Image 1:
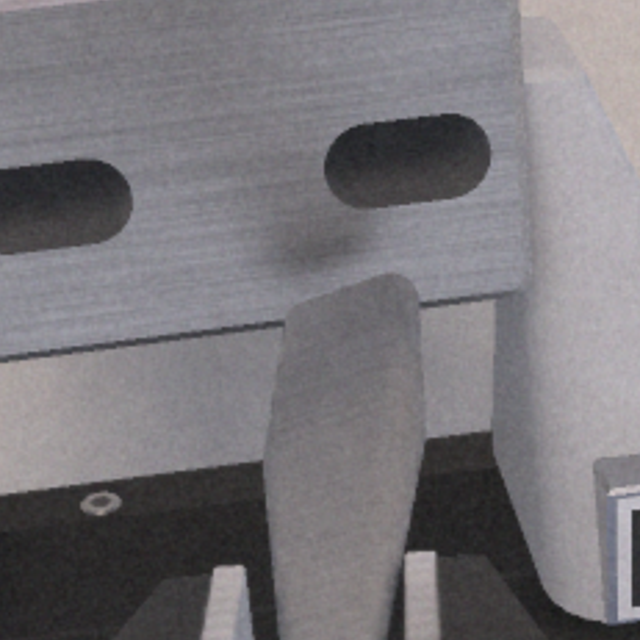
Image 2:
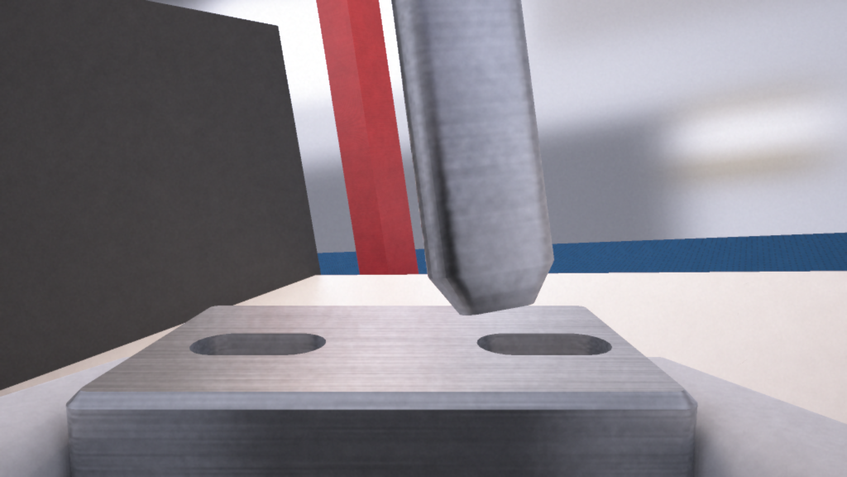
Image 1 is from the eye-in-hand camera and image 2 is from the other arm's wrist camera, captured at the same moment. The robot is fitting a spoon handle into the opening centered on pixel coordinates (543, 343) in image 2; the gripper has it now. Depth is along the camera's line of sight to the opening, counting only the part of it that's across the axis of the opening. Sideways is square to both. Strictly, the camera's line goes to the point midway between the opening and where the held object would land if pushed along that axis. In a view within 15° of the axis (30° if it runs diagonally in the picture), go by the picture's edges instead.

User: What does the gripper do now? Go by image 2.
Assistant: Swing the spoon handle's tail end 8° right and 4° toward the camera, pivoting on its leading end. Twist it 15° clockwise, as seen from its tail end. Move the spoon handle 5.1 mm right and 11.9 mm away from the camera. Then slide it straight in.

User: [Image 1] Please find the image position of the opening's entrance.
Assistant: [407, 161]

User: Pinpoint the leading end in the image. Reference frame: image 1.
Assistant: [351, 302]

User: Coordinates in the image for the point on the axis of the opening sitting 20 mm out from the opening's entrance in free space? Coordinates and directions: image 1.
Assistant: [442, 229]

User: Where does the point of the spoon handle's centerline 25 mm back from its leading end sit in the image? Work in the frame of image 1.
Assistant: [347, 385]

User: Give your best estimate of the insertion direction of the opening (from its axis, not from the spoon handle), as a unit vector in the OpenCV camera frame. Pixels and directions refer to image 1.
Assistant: [-0.10, -0.45, 0.89]

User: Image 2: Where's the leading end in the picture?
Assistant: [497, 308]

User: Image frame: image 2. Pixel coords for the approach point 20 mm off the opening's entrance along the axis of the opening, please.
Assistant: [548, 177]

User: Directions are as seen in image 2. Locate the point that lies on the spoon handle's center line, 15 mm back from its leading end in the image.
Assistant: [477, 158]

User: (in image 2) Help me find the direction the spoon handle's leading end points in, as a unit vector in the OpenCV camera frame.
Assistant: [0.13, 0.99, 0.03]

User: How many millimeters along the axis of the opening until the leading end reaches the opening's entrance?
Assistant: 7.1 mm

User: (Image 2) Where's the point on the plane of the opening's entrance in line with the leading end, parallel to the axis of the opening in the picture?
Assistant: [495, 376]

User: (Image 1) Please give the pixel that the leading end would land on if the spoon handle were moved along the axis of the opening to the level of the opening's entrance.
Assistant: [342, 276]
